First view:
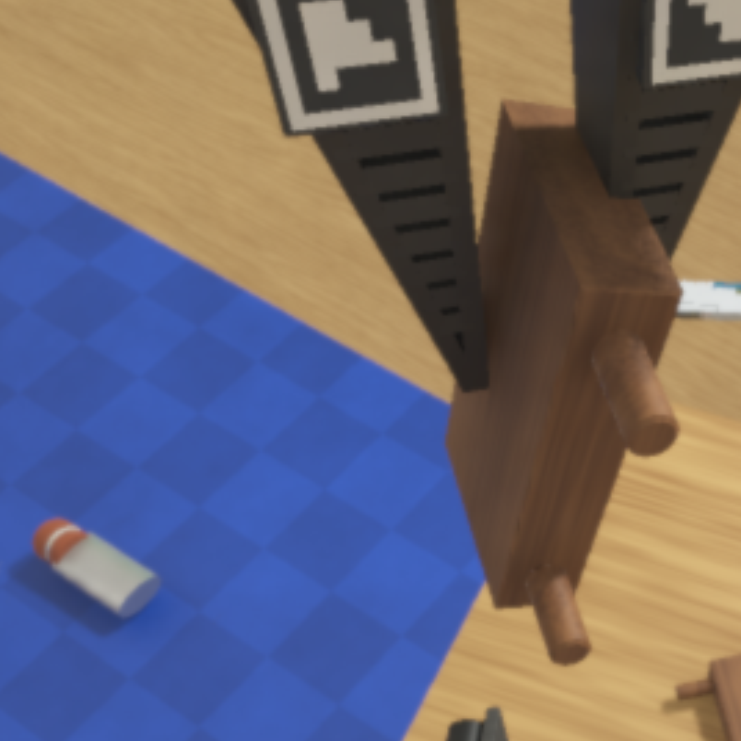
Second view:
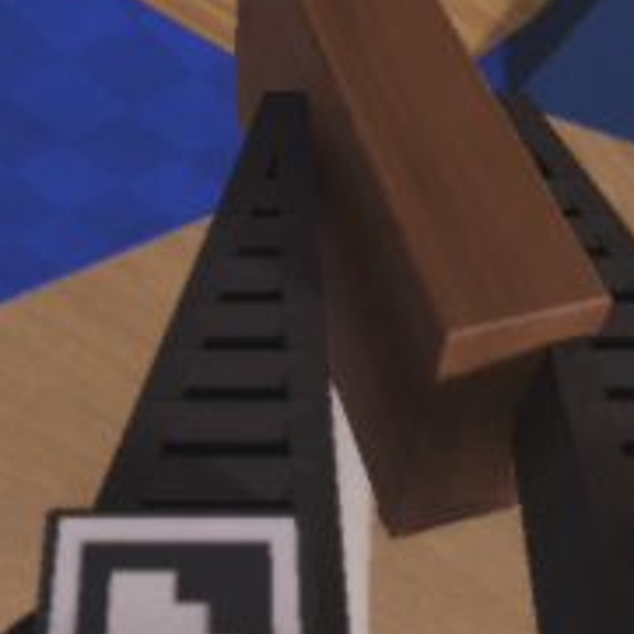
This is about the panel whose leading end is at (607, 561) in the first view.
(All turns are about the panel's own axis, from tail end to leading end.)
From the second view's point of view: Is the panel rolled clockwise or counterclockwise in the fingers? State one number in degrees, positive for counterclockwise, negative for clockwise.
15

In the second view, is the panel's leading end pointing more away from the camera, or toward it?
Away

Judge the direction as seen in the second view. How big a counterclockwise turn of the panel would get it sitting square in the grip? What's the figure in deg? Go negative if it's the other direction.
-15

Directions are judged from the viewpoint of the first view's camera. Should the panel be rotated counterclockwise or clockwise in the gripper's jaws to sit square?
Counterclockwise
